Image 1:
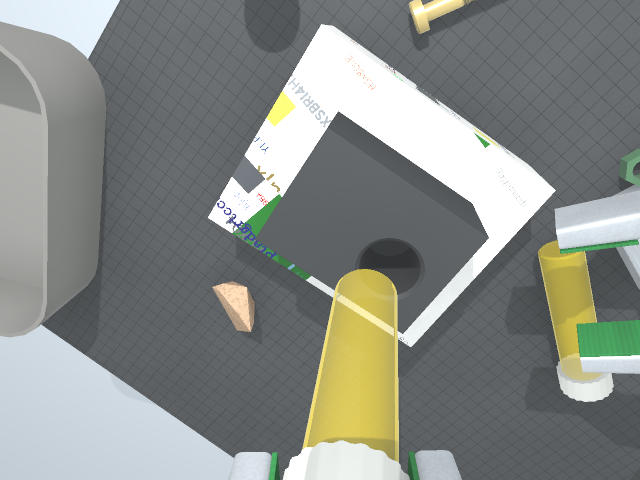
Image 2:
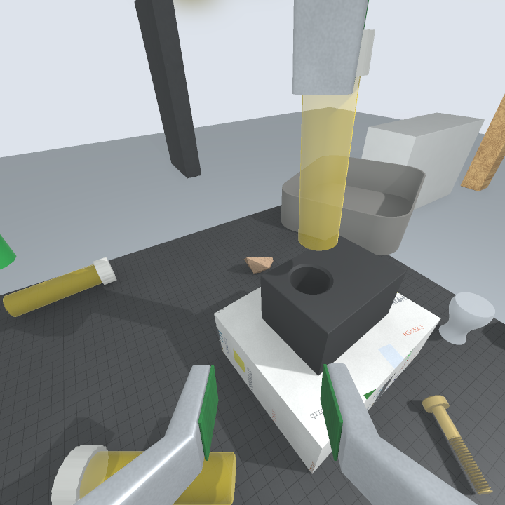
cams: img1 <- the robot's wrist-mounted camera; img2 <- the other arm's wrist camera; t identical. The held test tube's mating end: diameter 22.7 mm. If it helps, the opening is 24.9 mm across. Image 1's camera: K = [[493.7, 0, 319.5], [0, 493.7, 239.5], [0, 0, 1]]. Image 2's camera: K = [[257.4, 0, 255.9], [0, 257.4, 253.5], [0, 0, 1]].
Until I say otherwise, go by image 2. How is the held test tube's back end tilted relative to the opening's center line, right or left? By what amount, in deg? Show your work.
Tip at (317, 240)
50 mm back along its center line: (324, 152)
If it were straight, that would be at (330, 153)
The difference has a component of 5.5 px left
At about 2.18 px/mm, that's 5.5 / 2.18 = 2.5 mm
Its back end leans asin(2.5 / 50) = 3° that way, so its tip points right
=> Left, 3 deg

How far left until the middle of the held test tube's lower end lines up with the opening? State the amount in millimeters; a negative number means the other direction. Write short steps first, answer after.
Tip at (317, 240), opening at (310, 278)
Gap along the axis ≈ 22.8 mm
Pushed straight in, it lands at (313, 269)
Its miss has a component of 2.0 px right
Scale that way ≈ 1.62 px/mm
Offset = 2.0 / 1.62 = 1.2 mm
=> 1.2

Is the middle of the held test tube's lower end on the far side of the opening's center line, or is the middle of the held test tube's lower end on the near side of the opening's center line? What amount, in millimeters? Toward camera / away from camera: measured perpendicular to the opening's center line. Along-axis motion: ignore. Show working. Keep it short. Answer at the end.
Image 2: tip at (317, 240), opening at (310, 278)
Image 1: tip at (365, 295), opening at (389, 270)
Let g be the gap along the axis, d the offset away from image 2's camera, and s the offset to the right in image 2
s ≈ 1.3 mm
In image 2 it looks 22.6 mm out along the axis: 0.74 g + 0.68 d = 22.6
In image 1 it looks -8.6 mm across the axis (right is positive): -1.0 d - 0.03 s = -8.6
Solving: g = 22.7 mm, d = 8.6 mm
=> Far side, 8.6 mm
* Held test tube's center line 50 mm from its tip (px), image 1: (356, 392)
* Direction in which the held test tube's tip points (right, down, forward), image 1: [0.13, -0.43, 0.89]
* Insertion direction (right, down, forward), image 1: [0.13, -0.38, 0.91]
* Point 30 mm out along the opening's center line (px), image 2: (315, 238)
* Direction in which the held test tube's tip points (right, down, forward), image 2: [0.07, 0.80, 0.60]
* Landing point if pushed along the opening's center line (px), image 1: (368, 267)

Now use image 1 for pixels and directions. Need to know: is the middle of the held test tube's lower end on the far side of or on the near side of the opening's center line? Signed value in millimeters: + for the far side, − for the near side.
-0.6

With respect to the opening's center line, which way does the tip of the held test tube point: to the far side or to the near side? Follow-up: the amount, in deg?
Near side, 3 deg
